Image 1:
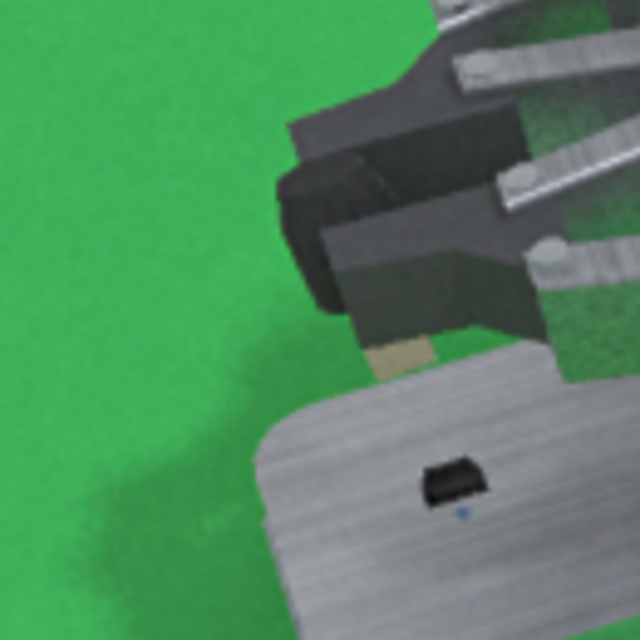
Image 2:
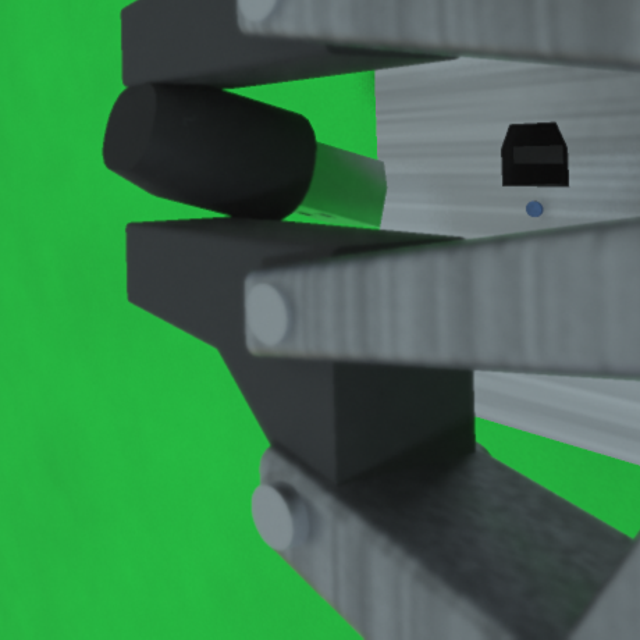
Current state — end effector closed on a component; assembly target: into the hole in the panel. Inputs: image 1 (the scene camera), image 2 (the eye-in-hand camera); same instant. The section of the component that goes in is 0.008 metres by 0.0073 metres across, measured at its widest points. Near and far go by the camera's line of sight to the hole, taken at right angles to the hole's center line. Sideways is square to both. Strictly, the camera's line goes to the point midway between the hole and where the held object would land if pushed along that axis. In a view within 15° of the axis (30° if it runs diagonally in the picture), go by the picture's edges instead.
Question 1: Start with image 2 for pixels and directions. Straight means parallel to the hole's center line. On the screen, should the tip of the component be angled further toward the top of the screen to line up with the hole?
Yes
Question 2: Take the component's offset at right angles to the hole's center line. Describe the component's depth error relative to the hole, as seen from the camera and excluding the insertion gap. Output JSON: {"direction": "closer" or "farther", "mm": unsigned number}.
{"direction": "farther", "mm": 1.2}
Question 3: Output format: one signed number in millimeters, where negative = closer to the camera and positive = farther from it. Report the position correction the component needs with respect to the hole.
-1.2
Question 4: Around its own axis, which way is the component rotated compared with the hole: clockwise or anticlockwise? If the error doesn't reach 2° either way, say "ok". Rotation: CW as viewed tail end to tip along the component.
ok
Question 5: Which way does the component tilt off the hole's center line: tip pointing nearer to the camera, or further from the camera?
Nearer
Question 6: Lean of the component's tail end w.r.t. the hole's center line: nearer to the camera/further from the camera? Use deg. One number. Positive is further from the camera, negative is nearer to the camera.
5.5
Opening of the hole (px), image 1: (452, 481)
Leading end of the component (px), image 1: (405, 360)
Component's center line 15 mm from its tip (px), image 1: (362, 267)
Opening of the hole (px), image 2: (533, 154)
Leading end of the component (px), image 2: (362, 194)
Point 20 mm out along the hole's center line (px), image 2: (419, 157)
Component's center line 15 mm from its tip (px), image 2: (250, 162)
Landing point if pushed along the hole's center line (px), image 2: (526, 185)
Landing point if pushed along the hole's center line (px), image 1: (451, 502)
